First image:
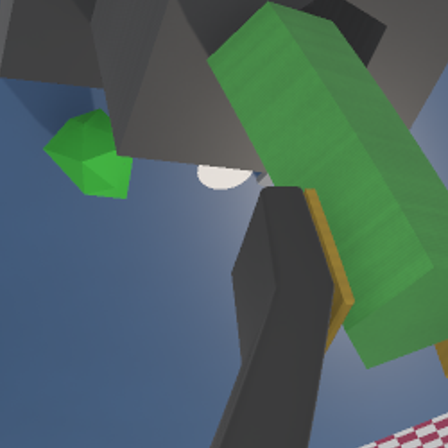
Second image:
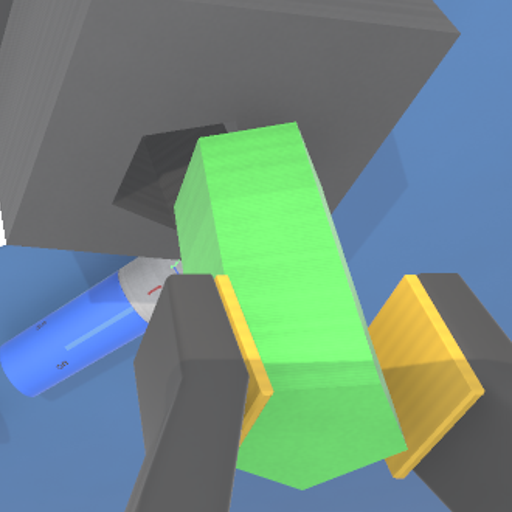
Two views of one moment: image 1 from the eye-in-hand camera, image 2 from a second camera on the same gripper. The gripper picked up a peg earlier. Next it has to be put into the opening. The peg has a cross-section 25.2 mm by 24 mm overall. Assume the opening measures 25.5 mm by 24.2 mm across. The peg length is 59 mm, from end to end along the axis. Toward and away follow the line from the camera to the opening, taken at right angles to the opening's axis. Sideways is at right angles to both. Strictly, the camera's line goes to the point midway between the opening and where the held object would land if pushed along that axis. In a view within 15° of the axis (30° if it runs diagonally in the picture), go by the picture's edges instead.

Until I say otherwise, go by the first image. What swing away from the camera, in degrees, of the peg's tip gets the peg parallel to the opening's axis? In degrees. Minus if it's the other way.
+6

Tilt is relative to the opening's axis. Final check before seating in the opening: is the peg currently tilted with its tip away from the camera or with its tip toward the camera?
It is tilted with its tip 6° toward the camera.

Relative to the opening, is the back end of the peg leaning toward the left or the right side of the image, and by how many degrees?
Toward the right side, 6 degrees

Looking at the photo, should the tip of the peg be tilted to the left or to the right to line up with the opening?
To the right.

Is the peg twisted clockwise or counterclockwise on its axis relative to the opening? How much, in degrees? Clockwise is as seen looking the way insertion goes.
7° counterclockwise

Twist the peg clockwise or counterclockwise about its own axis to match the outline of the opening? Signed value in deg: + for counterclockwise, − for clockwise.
-7

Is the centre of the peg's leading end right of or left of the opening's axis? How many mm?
9.4 mm left

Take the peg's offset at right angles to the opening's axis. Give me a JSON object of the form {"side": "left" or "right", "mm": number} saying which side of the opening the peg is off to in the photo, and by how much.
{"side": "left", "mm": 9.4}

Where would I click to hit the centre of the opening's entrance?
(323, 49)

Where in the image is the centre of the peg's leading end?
(271, 56)

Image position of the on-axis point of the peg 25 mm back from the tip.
(330, 152)

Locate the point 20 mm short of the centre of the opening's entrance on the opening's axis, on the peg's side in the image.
(357, 119)

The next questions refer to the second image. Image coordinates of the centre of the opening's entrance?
(182, 176)

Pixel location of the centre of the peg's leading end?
(245, 179)

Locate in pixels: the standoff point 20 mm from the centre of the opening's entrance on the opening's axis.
(211, 251)

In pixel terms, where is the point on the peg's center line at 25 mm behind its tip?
(268, 272)

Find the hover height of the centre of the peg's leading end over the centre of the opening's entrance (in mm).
2.0

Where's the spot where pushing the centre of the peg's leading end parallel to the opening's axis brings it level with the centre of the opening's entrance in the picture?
(242, 172)

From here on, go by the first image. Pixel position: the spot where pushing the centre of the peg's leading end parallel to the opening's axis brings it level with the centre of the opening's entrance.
(269, 50)
